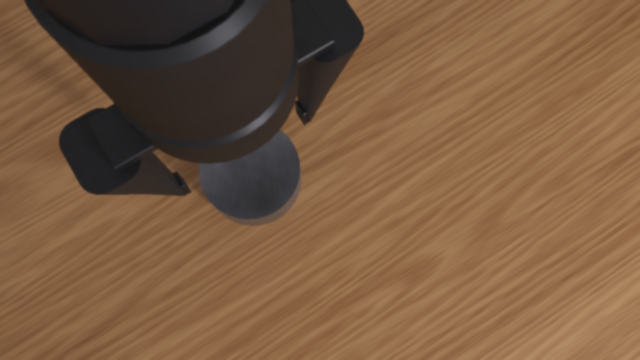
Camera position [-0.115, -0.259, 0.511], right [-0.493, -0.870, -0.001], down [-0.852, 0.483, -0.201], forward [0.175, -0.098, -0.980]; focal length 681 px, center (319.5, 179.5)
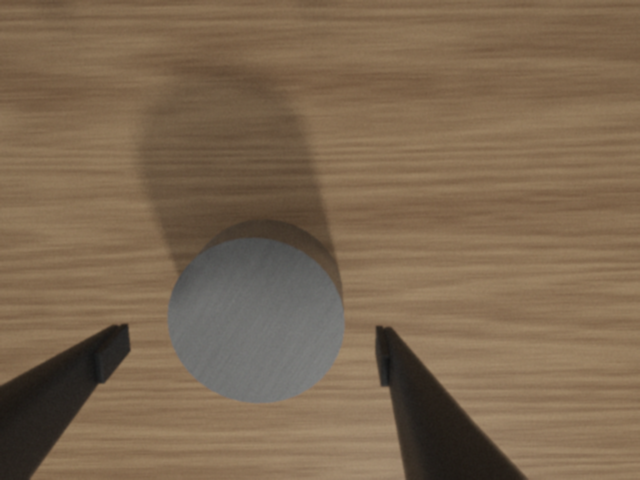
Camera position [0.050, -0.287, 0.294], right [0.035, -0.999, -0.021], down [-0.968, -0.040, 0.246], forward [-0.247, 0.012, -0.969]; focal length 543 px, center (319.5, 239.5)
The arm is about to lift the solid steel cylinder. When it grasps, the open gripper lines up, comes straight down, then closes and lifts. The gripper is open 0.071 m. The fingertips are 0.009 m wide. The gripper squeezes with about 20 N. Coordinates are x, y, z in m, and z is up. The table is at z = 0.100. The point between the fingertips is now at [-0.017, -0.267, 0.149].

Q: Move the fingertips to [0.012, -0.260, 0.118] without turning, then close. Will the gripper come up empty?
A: Yes.

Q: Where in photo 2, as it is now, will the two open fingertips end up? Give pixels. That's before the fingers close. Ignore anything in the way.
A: [140, 216] and [353, 217]

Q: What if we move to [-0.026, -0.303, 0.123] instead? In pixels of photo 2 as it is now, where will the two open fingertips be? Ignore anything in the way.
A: [265, 335] and [475, 337]

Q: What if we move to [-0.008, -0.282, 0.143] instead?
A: [185, 302] and [425, 304]
